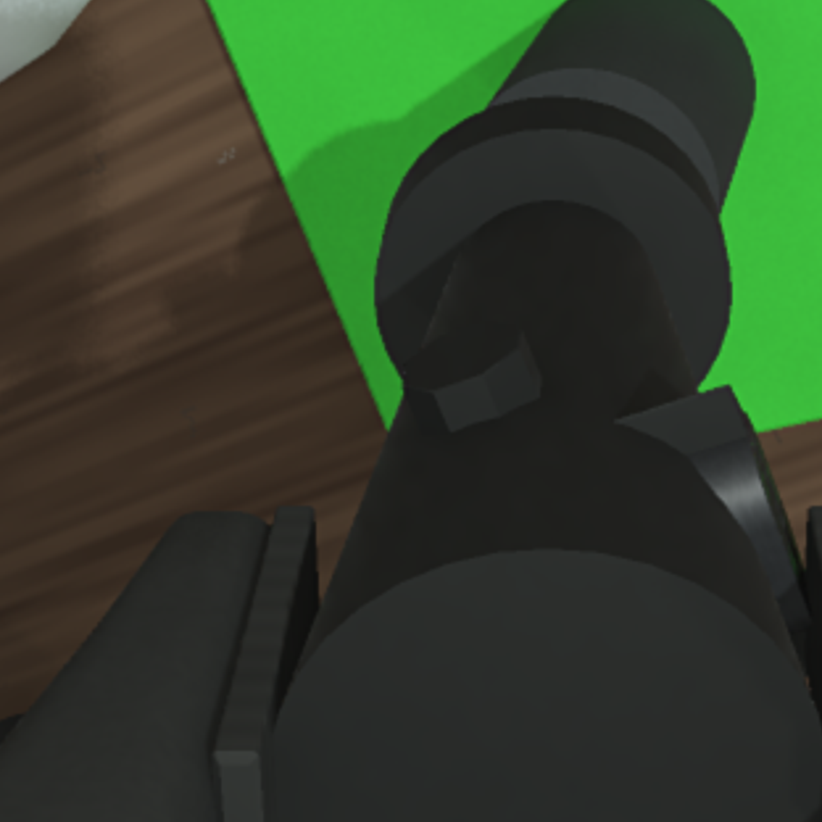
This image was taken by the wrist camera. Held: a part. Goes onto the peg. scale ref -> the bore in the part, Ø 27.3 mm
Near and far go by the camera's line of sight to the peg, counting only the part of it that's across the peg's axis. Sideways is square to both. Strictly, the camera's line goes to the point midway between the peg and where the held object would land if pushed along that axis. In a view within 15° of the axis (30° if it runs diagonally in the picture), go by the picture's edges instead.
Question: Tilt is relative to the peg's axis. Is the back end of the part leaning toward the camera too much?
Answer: Yes
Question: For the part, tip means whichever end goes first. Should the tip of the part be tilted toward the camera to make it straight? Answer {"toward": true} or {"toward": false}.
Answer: {"toward": true}
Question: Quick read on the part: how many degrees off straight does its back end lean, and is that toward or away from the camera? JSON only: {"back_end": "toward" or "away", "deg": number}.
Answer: {"back_end": "toward", "deg": 5.5}
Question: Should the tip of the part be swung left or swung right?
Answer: It should be swung right.
